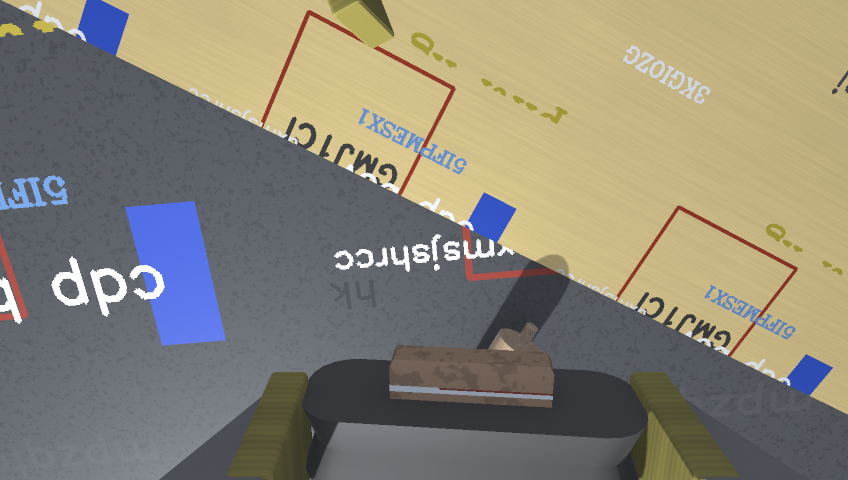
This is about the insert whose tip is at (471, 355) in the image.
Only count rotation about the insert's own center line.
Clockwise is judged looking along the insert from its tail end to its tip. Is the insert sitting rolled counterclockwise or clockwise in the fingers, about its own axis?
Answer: counterclockwise

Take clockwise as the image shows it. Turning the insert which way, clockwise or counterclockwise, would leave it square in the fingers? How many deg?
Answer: counterclockwise, 6 degrees

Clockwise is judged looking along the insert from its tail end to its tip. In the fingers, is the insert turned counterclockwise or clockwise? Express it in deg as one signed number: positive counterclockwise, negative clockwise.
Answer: +6
